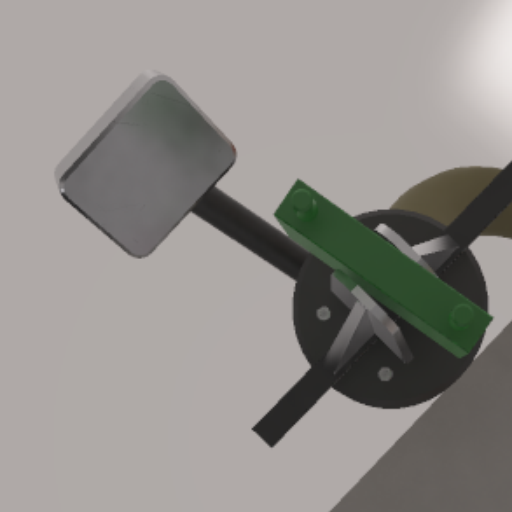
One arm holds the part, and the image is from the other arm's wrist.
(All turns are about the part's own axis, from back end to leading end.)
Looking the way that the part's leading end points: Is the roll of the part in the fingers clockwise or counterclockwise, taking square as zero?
Clockwise

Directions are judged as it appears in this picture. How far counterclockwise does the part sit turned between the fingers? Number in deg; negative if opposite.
9

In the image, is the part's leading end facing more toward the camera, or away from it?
Toward
